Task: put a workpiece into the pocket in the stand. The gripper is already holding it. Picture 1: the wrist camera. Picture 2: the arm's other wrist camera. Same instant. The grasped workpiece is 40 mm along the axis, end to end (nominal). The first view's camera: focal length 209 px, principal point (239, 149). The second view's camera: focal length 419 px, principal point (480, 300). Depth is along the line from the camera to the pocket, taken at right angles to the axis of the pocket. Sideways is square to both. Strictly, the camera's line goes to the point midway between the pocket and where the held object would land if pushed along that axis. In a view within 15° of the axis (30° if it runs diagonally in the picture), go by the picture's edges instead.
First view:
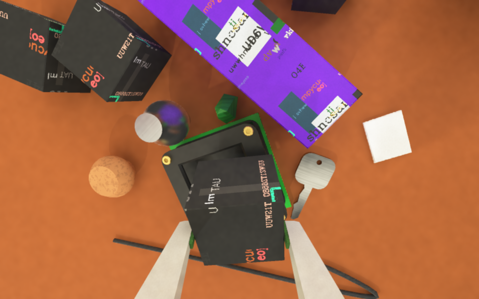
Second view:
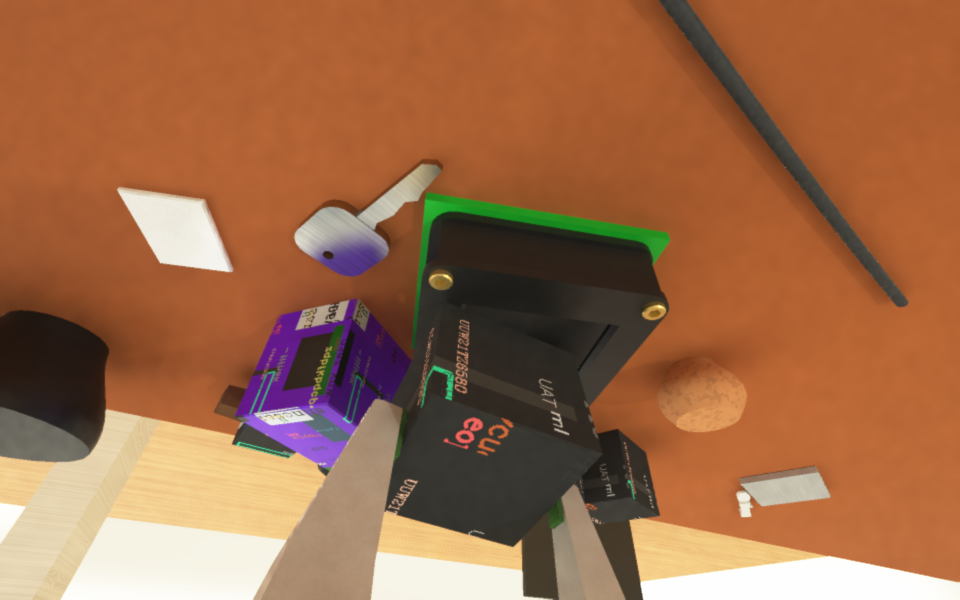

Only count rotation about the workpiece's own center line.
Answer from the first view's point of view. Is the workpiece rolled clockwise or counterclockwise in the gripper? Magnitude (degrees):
7 degrees counterclockwise
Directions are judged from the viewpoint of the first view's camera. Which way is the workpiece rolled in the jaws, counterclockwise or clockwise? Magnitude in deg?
7 degrees counterclockwise
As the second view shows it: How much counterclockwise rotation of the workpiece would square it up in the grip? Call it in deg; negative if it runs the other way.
-7
